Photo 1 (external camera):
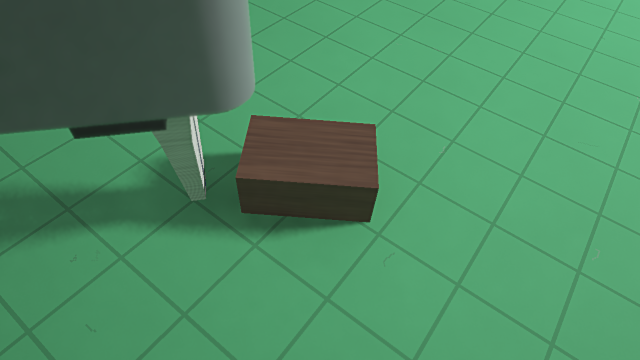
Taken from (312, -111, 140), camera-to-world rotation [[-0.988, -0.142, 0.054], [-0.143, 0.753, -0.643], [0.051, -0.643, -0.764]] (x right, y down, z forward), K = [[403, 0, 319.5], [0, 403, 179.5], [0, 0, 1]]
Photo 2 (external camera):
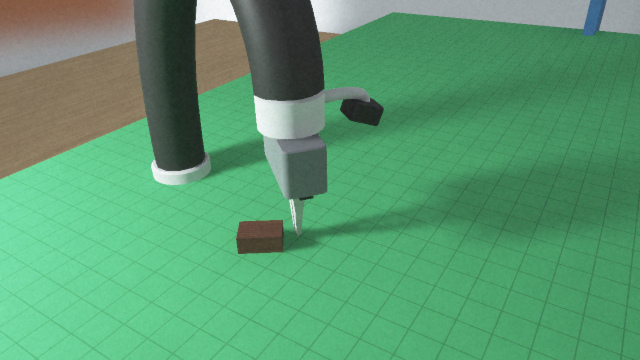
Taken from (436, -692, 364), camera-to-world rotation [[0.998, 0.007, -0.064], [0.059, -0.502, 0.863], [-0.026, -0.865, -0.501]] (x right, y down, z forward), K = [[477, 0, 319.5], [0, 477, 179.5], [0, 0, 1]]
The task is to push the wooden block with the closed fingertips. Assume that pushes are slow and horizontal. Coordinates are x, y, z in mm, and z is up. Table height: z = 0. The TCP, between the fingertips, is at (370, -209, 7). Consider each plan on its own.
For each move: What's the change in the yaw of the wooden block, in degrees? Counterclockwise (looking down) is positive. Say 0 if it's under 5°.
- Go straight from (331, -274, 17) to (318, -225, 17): -29
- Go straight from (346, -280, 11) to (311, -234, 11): -32
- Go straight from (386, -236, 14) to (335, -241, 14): -17
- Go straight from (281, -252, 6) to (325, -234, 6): 15
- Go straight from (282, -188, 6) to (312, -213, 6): 17
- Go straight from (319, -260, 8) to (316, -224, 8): -38
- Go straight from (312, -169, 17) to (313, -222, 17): 30
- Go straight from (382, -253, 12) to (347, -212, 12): 18
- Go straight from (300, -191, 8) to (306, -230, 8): 43
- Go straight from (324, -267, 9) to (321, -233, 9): -17
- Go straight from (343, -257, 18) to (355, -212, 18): 46
